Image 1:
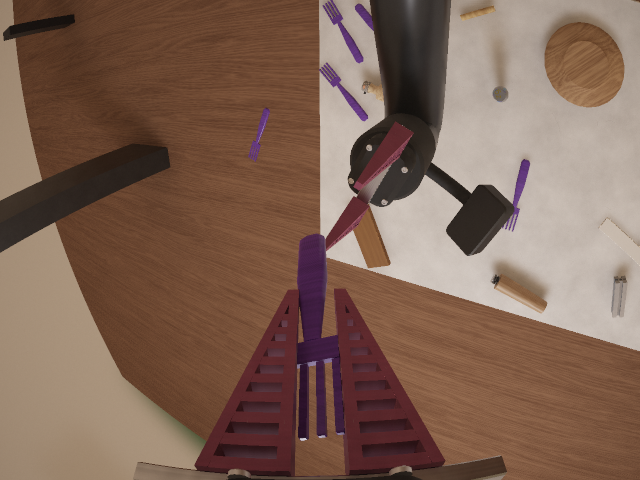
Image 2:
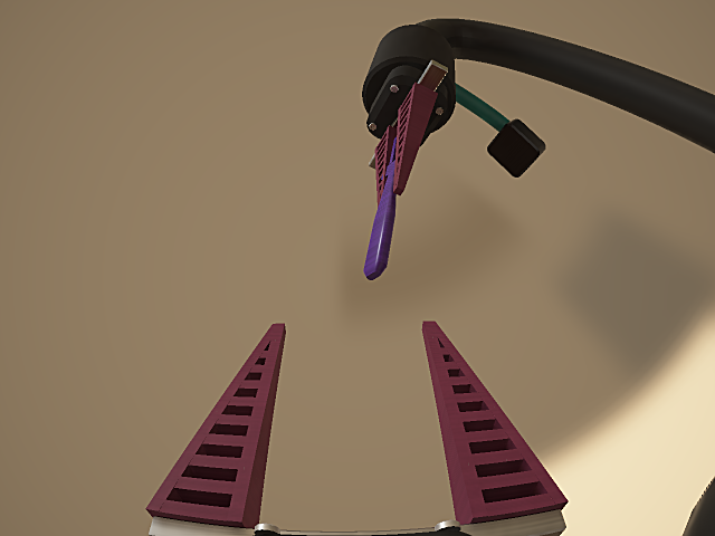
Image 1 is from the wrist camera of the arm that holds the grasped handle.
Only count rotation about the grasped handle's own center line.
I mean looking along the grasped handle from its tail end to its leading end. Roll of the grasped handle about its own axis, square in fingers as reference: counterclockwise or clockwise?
Counterclockwise
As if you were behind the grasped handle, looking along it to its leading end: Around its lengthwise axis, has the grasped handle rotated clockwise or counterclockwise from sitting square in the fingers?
Counterclockwise
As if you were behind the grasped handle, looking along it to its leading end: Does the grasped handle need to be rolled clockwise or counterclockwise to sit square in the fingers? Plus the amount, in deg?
Clockwise, 15°
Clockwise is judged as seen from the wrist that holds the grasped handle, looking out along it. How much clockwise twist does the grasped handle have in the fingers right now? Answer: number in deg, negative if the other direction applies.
-15
